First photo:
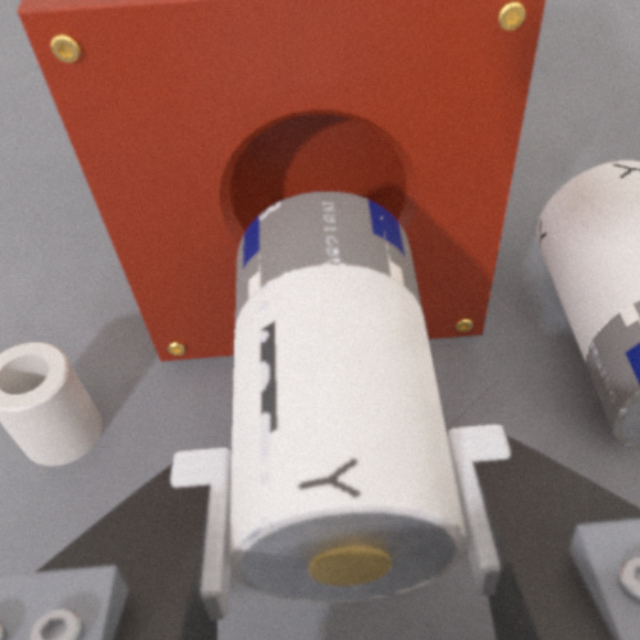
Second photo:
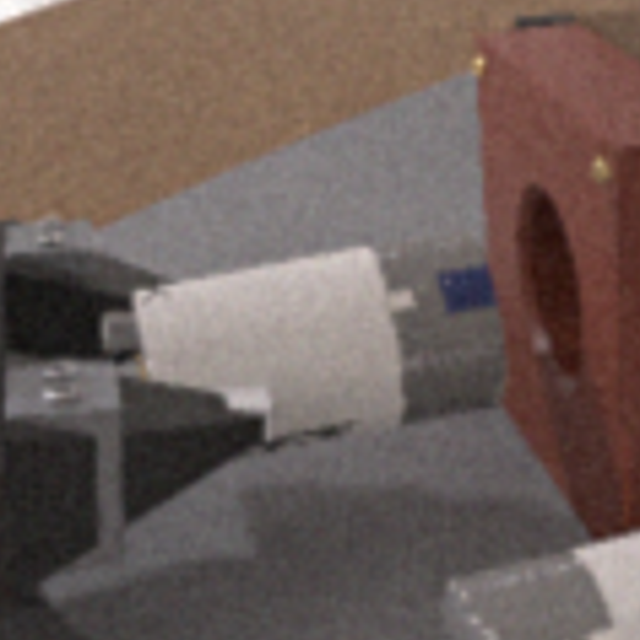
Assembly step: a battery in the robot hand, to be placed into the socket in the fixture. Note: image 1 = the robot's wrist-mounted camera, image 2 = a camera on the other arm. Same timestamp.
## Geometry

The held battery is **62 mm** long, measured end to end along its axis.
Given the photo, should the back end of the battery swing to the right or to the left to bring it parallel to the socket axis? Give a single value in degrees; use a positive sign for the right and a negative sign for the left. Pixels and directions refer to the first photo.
0

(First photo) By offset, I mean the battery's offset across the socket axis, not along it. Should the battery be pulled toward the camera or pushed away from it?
pulled

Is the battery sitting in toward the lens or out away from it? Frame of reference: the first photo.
out
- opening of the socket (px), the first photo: [319, 203]
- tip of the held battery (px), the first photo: [324, 263]
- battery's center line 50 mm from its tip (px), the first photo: [343, 492]
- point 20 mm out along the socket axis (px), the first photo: [325, 272]
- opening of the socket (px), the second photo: [548, 287]
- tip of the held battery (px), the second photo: [480, 318]
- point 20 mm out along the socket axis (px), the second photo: [442, 306]
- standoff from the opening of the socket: 13 mm
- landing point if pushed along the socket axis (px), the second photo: [548, 306]
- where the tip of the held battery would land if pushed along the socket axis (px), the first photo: [320, 219]

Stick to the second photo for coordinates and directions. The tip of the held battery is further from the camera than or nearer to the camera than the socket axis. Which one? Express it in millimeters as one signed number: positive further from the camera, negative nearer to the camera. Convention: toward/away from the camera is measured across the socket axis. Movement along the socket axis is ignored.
2

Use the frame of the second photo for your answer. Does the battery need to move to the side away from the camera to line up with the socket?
No

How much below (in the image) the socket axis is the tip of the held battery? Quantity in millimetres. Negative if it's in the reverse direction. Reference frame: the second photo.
4

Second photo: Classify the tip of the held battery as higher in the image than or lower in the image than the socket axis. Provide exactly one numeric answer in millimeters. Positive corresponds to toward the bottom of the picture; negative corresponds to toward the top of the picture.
4
